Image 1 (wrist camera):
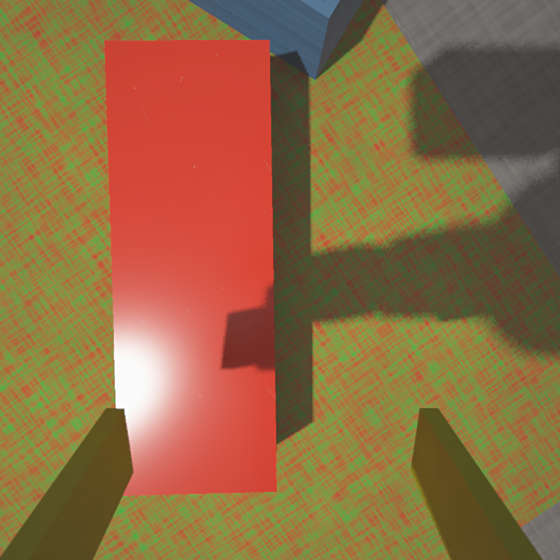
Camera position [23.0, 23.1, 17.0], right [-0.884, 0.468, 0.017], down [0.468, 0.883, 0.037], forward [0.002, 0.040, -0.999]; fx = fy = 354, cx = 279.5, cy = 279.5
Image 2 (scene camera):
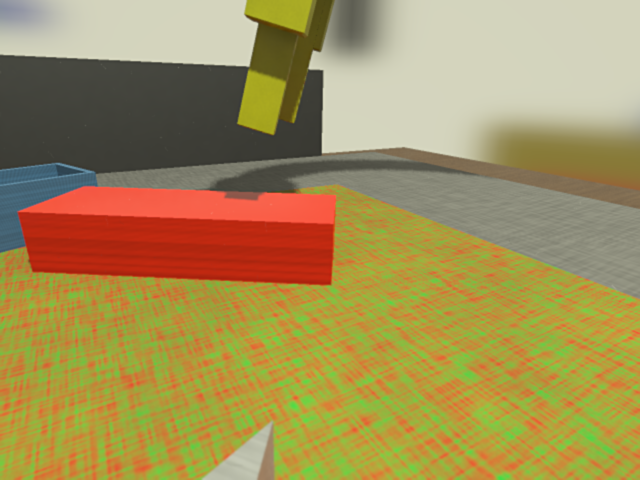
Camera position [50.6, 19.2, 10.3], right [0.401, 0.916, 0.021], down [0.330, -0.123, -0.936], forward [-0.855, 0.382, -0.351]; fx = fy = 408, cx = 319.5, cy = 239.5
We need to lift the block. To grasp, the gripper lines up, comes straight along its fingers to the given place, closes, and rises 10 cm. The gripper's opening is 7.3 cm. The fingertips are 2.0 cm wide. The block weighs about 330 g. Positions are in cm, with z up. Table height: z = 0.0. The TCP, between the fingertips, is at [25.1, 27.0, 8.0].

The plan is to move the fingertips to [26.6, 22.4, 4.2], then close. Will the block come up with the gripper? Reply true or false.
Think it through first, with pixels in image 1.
Open fingertips: [74, 296] and [278, 297]
Their height above the table: 4.2 cm
Way in: clear.
Between the pads: nothing. They close 0.4 cm short of it.
Answer: false

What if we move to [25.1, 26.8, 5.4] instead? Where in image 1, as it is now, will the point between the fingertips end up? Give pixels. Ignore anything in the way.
[270, 395]

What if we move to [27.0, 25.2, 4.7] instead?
[201, 375]
